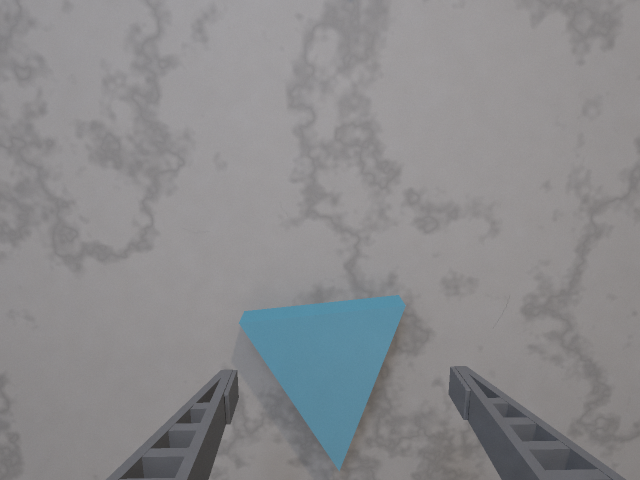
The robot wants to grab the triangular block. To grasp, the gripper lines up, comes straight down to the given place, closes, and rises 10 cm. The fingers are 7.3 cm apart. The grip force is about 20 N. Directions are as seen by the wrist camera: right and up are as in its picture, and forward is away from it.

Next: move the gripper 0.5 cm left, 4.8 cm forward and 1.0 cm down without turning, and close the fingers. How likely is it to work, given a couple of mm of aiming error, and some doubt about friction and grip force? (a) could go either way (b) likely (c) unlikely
b

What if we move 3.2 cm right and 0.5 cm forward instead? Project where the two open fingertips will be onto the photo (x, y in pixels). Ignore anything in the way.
(331, 378) and (533, 374)
